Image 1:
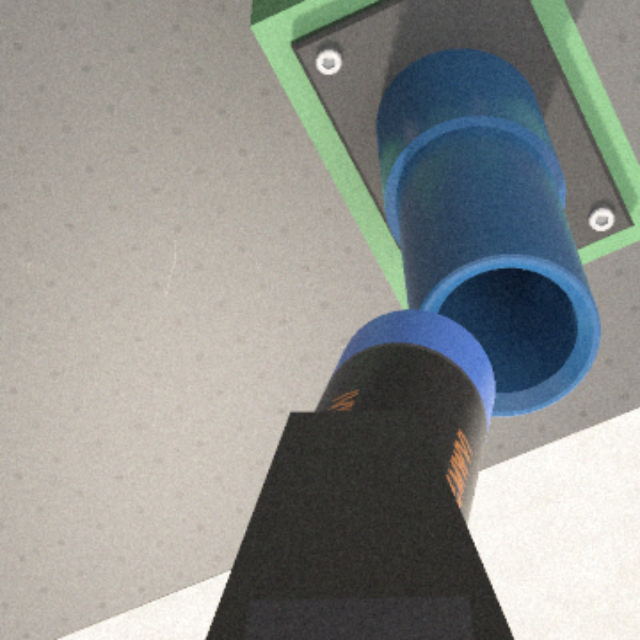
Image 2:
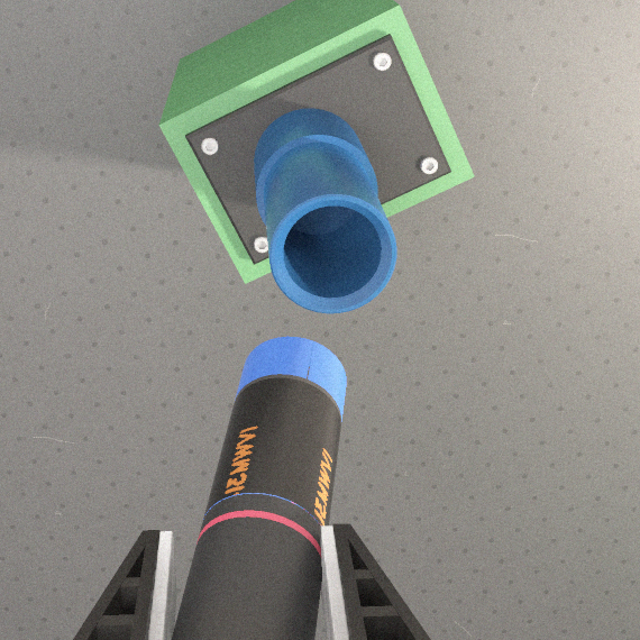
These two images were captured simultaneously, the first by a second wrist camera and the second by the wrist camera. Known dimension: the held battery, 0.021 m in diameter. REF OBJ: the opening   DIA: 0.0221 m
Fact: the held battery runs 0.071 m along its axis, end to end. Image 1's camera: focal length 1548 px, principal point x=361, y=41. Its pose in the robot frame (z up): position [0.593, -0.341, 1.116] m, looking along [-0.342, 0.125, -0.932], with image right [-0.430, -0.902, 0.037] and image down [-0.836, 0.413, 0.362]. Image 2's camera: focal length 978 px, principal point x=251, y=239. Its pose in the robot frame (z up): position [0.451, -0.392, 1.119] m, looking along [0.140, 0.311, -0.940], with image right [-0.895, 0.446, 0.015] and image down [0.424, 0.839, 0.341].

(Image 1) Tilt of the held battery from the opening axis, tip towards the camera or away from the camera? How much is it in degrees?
away, 12.5°
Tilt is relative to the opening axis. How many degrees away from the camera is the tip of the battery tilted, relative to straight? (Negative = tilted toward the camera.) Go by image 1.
12.5°
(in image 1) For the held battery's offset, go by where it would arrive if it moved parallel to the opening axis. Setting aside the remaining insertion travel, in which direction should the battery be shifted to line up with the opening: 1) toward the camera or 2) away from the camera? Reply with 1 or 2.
2
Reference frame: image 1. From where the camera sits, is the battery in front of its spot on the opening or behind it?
in front
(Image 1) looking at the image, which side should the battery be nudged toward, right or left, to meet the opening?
right
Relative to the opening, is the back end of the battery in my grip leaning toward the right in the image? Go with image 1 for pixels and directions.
No
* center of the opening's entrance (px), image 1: x=507, y=338
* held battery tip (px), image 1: x=416, y=384
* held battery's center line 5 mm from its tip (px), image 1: x=410, y=399
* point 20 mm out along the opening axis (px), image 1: x=525, y=416
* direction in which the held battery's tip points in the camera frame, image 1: [0.17, -0.18, 0.97]
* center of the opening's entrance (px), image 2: x=333, y=255
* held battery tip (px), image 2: x=294, y=376
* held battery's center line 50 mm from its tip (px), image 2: x=255, y=578
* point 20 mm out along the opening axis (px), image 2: x=342, y=290
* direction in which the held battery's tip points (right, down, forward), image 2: [0.16, -0.53, 0.84]
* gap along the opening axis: 26.7 mm
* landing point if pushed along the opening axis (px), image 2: x=288, y=321
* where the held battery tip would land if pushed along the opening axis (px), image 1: x=403, y=281
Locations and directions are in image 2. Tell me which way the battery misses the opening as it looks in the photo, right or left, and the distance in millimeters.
Left, 12.7 millimeters
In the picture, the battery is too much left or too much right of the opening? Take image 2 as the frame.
Too much left
